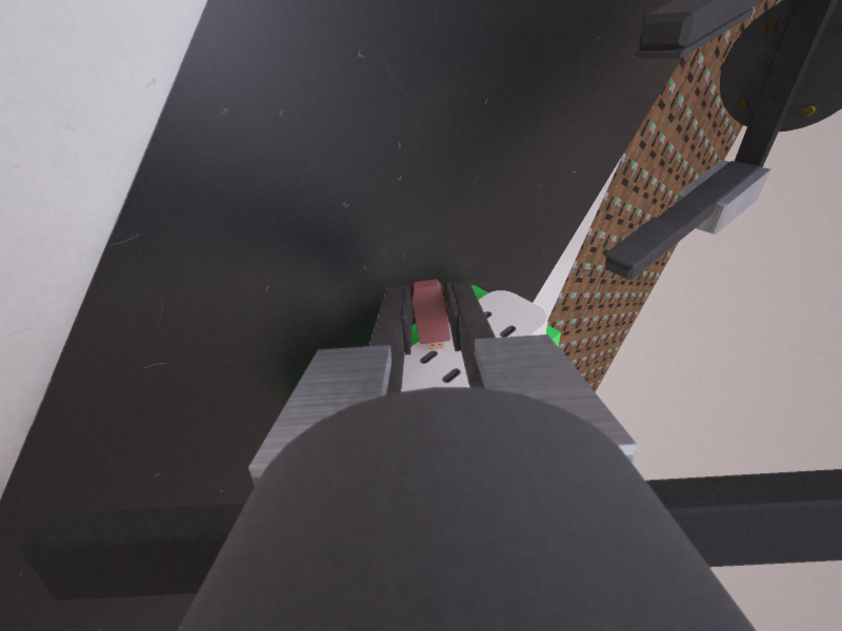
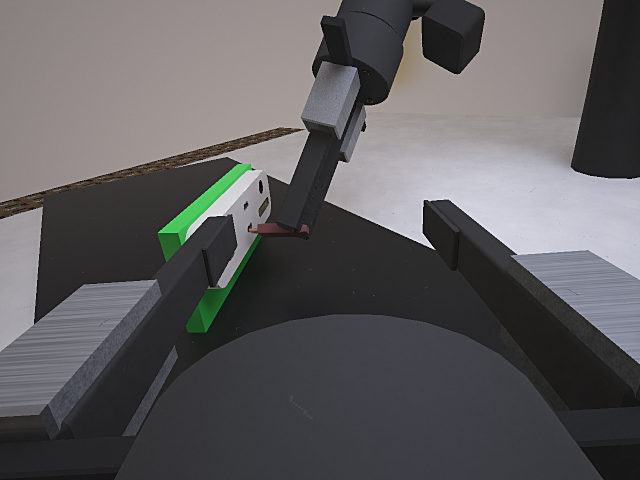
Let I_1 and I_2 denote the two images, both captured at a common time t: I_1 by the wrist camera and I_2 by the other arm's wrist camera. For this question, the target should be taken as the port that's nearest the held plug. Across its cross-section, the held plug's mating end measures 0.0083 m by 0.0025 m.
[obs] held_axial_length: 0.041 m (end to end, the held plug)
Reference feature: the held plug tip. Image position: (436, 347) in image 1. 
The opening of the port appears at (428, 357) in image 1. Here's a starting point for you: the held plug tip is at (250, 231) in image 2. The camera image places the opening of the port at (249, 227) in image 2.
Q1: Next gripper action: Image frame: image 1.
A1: Roll the held plug 38° counterclockwise, as seen from its back end. Move the held plug 4.9 mm left and 3.2 mm towards the camera. Then slide it straight in.
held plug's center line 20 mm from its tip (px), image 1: (431, 318)
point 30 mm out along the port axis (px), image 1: (420, 313)
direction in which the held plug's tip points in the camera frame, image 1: [0.15, 0.74, 0.66]
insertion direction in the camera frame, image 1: [0.15, 0.74, 0.66]
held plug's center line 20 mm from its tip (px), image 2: (278, 230)
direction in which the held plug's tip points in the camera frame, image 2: [-0.99, 0.02, 0.14]
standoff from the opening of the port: 2.5 mm
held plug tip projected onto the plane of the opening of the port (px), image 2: (247, 231)
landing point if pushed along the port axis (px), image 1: (437, 350)

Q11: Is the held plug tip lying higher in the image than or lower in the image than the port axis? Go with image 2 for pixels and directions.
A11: lower

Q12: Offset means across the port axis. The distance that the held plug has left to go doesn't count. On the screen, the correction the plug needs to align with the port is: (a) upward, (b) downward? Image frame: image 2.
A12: (a) upward
